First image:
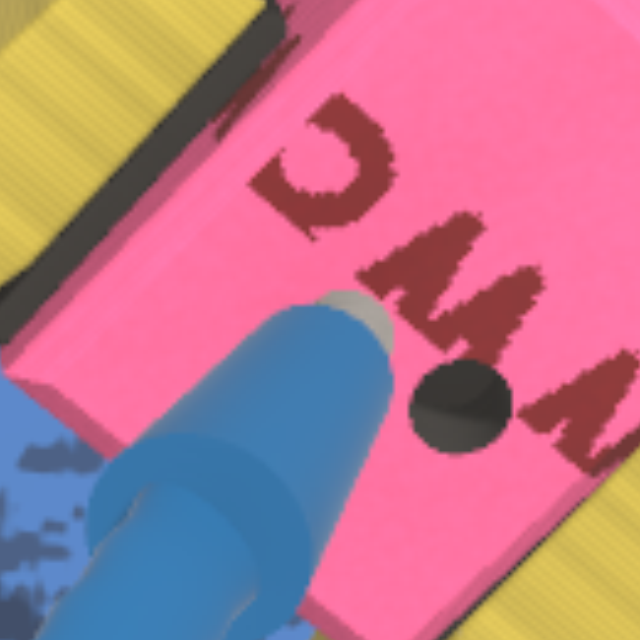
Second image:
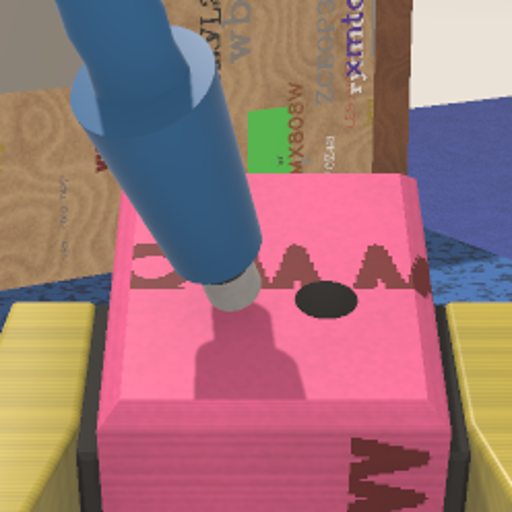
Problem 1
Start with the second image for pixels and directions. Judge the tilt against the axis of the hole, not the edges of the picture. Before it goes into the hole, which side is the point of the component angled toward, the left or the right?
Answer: It's angled toward the right.
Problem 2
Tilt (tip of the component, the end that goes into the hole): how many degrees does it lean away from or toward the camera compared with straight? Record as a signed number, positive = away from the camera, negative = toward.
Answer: 15°
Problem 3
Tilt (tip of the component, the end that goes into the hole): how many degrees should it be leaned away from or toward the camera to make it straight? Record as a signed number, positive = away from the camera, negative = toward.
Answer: -15°
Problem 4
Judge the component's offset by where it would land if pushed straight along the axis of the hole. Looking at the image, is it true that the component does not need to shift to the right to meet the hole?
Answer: No
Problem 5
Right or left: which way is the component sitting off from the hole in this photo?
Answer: left
